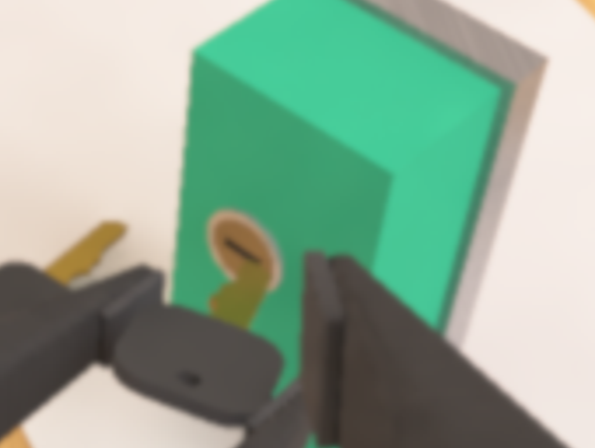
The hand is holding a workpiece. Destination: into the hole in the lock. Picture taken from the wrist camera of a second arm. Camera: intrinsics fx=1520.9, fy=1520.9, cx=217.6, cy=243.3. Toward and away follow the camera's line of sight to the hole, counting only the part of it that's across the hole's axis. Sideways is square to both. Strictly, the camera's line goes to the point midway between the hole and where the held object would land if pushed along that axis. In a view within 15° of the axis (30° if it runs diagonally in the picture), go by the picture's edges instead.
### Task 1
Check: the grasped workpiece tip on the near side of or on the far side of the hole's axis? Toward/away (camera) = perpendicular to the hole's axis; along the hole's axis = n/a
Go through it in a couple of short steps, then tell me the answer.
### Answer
Tip at (252, 266), hole at (243, 252)
Gap along the axis ≈ 2.6 mm
Pushed straight in, it lands at (261, 259)
Its miss has a component of 10.4 px to the near side
Scale that way ≈ 3.07 px/mm
Offset = 10.4 / 3.07 = 3.4 mm
Answer: Near side
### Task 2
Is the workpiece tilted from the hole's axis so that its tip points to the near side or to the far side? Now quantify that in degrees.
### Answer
Far side, 29 deg
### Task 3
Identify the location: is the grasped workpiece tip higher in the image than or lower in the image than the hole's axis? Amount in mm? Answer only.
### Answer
Lower, 3.1 mm
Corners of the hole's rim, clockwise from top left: (225, 236), (262, 260), (260, 269), (224, 244)
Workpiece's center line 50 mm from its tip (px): (179, 398)
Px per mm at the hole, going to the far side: 3.0
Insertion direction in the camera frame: [0.66, -0.50, 0.56]
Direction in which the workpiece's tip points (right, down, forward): [0.25, -0.40, 0.88]
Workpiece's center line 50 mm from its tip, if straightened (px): (59, 418)
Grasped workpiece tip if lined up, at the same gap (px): (234, 259)
